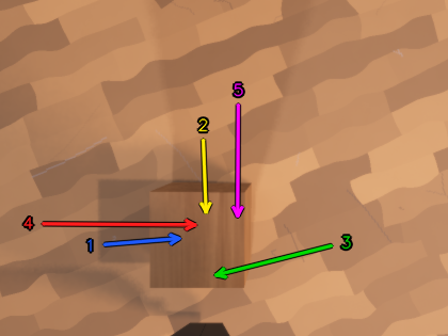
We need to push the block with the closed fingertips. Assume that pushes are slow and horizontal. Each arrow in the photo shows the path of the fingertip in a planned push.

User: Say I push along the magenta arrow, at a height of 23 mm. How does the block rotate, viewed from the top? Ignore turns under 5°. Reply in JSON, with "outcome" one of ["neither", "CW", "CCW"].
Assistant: {"outcome": "CW"}

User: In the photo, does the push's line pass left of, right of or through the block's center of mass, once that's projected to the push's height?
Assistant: Right of it

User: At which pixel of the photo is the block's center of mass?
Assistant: (205, 230)

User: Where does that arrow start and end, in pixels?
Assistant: From (238, 104) to (237, 215)
